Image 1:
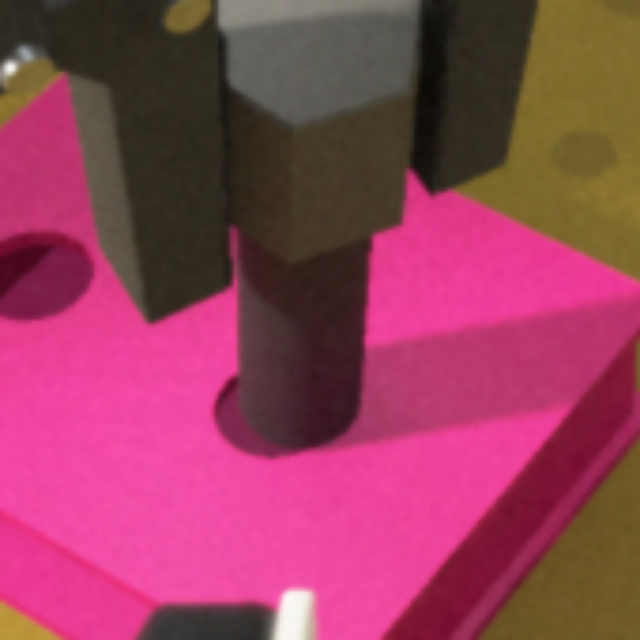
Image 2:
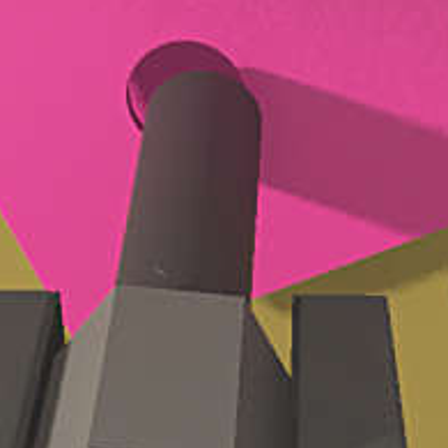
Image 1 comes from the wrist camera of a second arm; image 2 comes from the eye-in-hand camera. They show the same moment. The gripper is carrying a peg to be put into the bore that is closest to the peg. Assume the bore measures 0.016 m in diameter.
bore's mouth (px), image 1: [276, 407]
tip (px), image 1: [300, 395]
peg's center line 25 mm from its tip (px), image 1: [303, 287]
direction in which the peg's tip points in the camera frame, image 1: [-0.10, 0.53, 0.84]
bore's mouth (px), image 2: [186, 98]
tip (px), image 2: [204, 121]
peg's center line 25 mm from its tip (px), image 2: [190, 234]
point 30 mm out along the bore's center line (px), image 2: [163, 193]
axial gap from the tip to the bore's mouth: 2.9 mm
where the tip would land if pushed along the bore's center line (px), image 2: [205, 112]
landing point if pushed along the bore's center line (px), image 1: [302, 410]
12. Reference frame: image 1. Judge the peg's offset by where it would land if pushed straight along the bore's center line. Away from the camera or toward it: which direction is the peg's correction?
Away from the camera.
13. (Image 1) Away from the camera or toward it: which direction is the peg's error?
Toward the camera.
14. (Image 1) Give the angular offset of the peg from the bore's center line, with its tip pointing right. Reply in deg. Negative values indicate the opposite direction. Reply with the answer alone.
-4.2
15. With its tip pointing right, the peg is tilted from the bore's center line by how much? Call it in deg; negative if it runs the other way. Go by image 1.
-4.2
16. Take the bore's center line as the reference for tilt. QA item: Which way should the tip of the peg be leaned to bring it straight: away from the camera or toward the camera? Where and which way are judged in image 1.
The tip should be leaned 9.1° toward the camera.
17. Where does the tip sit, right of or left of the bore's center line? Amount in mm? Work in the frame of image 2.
2.9 mm right
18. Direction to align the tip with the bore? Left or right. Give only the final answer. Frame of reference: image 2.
left
